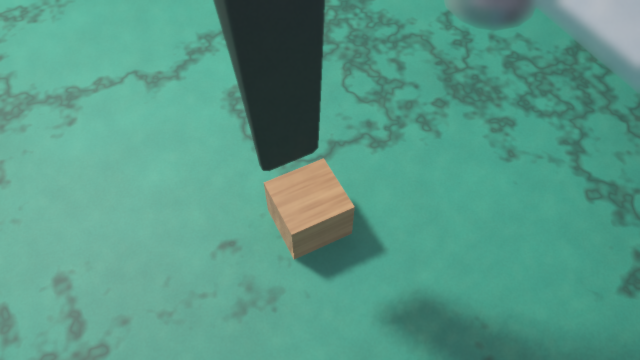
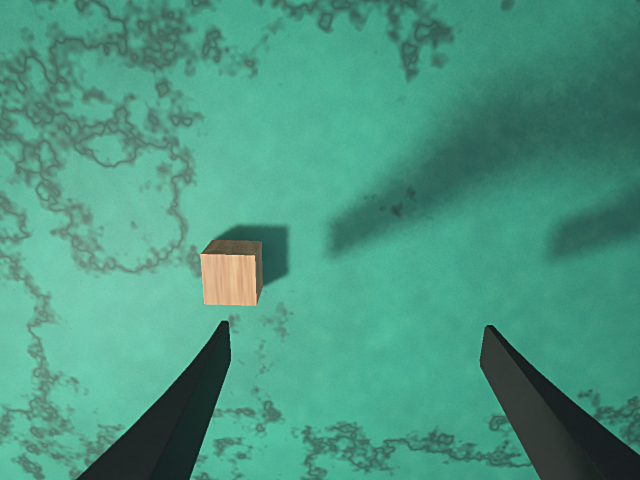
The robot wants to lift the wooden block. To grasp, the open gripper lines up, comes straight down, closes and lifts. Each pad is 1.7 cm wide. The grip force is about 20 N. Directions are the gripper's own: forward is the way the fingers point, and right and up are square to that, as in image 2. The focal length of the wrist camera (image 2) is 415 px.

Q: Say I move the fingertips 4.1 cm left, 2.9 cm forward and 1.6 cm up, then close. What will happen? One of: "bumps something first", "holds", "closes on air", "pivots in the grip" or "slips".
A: closes on air
